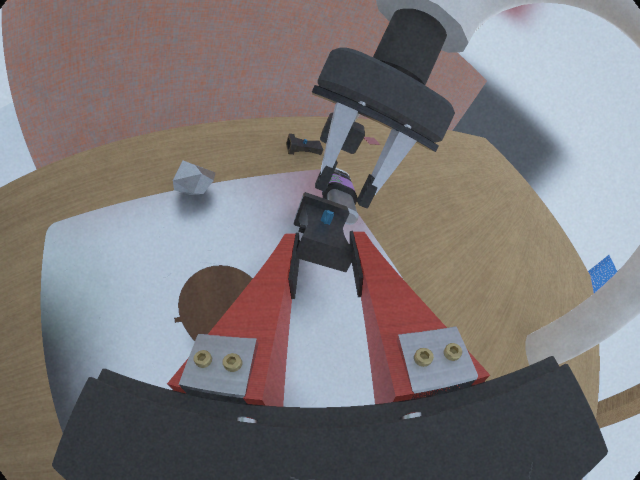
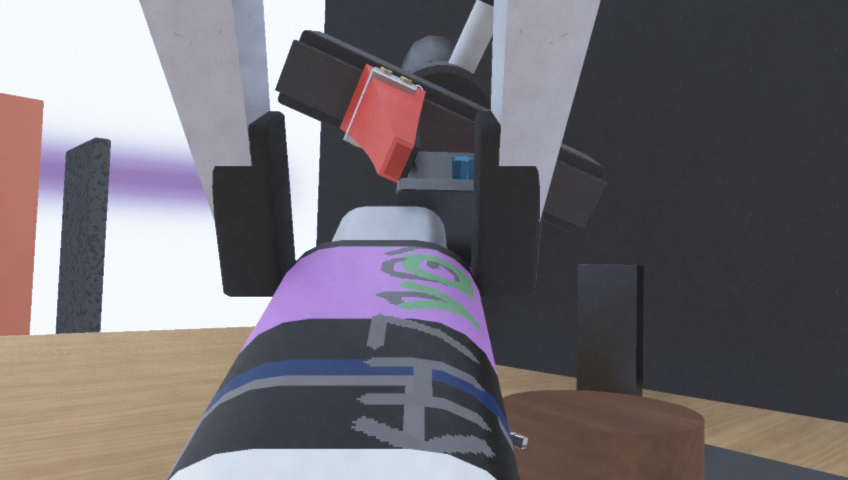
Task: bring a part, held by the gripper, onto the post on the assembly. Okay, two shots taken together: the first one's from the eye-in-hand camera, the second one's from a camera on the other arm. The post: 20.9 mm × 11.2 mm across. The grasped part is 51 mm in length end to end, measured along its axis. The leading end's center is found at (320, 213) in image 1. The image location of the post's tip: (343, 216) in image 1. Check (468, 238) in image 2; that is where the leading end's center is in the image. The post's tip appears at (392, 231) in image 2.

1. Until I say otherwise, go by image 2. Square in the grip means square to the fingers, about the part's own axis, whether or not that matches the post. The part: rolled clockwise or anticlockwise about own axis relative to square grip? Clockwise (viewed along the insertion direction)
Clockwise
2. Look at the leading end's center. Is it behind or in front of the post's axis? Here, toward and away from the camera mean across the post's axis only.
Behind
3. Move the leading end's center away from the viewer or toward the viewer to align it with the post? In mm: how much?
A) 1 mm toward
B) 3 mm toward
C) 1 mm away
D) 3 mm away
B
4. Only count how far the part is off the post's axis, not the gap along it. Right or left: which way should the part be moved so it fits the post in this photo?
left
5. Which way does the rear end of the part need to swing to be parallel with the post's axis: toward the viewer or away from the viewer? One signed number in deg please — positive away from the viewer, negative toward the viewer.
+3.6
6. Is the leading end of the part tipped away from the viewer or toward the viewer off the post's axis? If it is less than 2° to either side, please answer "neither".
Away
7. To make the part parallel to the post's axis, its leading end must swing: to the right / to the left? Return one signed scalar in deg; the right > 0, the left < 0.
-0.5
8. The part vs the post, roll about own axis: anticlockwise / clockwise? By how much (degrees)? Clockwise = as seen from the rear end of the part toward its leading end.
Anticlockwise, 1.5°
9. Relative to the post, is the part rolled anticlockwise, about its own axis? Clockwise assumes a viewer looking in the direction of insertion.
Yes
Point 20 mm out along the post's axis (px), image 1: (346, 230)
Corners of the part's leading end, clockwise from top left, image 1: (303, 191), (348, 206), (336, 233), (293, 219)
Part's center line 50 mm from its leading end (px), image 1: (325, 253)
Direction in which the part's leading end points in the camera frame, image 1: [-0.03, -0.47, 0.88]
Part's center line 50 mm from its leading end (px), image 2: (454, 173)
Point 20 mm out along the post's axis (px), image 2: (396, 206)
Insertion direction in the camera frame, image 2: [0.00, 0.30, -0.95]
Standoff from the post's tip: 3 mm
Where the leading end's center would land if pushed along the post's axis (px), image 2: (469, 243)
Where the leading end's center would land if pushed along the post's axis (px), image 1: (320, 211)
